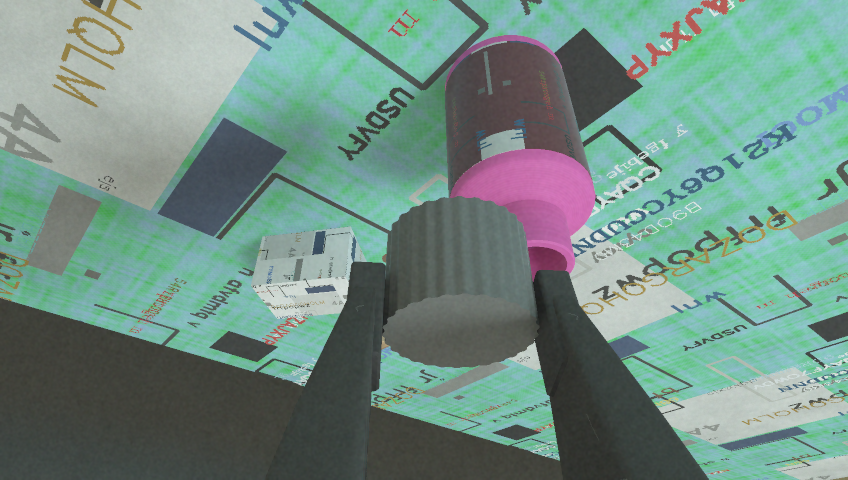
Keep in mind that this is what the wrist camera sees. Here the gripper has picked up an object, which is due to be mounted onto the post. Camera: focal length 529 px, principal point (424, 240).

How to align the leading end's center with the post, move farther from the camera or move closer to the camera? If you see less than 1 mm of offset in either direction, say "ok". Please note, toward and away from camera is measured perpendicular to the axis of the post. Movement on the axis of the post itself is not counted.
Farther
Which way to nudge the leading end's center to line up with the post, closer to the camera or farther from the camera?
Farther
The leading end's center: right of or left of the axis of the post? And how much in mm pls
19.2 mm left
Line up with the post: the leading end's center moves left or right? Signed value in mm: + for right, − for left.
19.2
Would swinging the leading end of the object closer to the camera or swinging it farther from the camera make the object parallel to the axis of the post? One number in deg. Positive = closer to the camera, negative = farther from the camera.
0
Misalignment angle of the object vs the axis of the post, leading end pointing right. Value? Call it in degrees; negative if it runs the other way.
0
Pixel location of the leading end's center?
(456, 242)
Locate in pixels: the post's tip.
(530, 268)
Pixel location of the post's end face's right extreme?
(573, 264)
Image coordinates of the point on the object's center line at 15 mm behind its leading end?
(458, 294)
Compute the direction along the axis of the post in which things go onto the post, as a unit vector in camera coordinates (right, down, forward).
[0.00, -0.79, 0.61]
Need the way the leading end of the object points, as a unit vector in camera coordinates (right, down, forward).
[0.00, -0.79, 0.61]
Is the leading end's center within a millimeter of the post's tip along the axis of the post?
No
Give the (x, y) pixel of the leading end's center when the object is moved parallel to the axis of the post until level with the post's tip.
(454, 205)
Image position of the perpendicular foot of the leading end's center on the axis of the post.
(535, 303)
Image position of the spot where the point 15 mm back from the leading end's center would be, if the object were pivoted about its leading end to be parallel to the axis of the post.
(458, 294)
